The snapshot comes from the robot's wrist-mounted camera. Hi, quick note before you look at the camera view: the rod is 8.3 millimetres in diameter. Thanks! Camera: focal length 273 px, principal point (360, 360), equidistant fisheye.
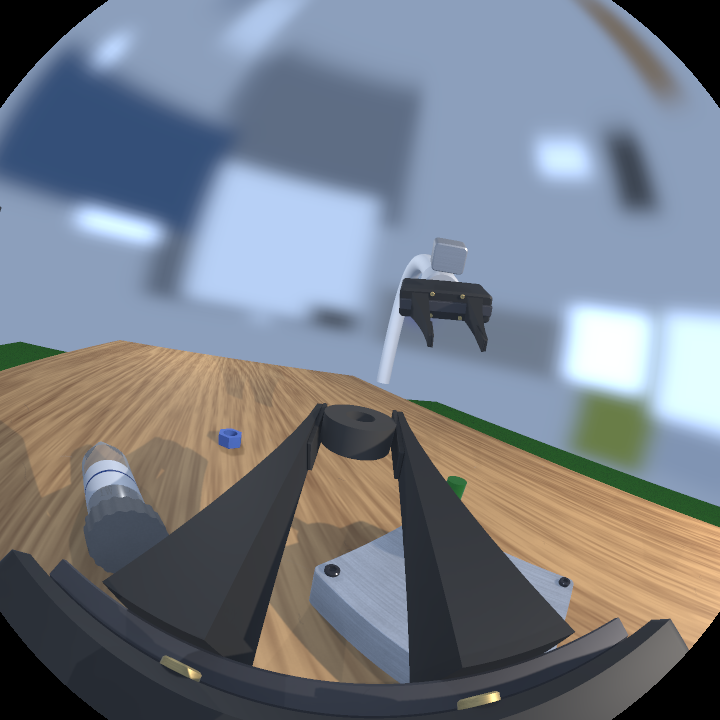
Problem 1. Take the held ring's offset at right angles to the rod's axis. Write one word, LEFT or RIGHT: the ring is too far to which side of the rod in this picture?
LEFT
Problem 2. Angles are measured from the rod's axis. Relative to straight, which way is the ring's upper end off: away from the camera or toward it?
Its upper end is off toward the camera.
